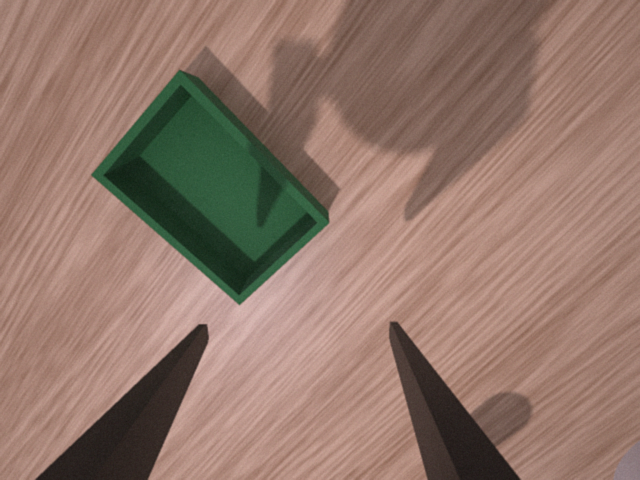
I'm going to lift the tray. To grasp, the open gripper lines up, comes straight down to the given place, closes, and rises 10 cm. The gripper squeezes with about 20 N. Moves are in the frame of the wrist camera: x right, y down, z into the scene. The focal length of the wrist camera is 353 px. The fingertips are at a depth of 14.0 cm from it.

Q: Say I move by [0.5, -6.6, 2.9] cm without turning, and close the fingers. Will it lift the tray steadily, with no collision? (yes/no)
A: yes
